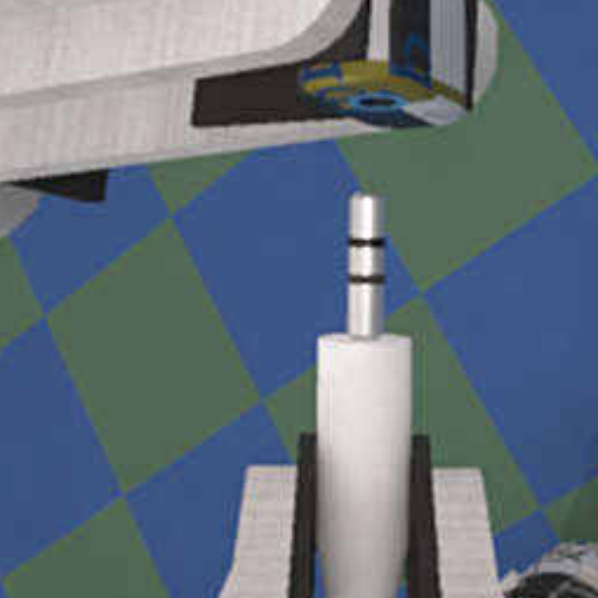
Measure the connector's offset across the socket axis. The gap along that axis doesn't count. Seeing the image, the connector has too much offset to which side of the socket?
The left
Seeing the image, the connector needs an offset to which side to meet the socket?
The right
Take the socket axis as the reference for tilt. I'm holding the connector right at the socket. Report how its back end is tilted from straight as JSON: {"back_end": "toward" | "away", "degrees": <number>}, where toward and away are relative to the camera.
{"back_end": "away", "degrees": 12}
